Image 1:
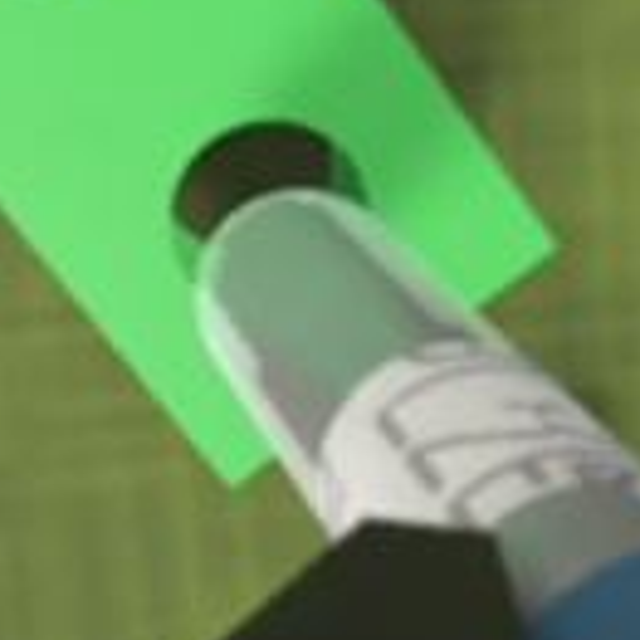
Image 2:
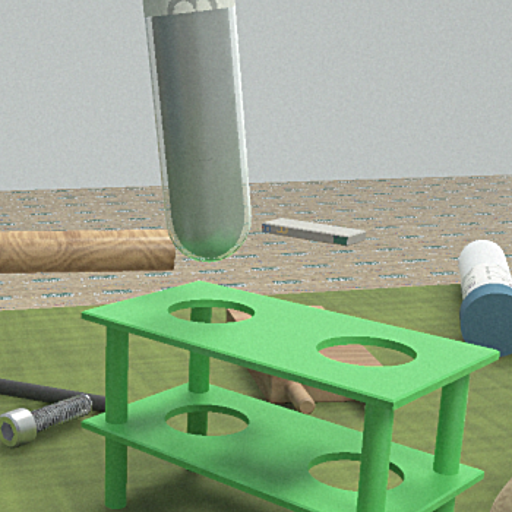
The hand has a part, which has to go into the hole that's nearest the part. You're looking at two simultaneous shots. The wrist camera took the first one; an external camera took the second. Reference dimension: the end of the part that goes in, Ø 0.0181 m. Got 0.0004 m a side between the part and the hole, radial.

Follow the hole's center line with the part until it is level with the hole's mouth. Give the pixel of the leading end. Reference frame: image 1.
(266, 240)

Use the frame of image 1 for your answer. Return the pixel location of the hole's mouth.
(269, 219)

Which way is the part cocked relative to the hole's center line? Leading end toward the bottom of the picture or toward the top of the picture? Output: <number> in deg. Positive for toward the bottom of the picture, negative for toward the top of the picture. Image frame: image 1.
-1.2

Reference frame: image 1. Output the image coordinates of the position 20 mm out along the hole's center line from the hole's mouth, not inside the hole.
(293, 273)

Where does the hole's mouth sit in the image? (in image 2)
(211, 310)

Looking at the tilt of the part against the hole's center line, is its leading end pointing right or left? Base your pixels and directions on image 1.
Left

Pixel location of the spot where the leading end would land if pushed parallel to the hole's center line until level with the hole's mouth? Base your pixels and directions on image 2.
(210, 308)

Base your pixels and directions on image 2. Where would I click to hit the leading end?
(211, 260)

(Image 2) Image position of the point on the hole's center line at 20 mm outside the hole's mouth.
(214, 218)

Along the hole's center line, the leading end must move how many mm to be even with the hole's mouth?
11 mm

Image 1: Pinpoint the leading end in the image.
(278, 269)

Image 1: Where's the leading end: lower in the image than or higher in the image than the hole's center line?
Lower

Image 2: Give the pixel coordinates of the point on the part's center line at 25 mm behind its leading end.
(201, 142)

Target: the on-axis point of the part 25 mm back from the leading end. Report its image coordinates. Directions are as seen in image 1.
(350, 354)
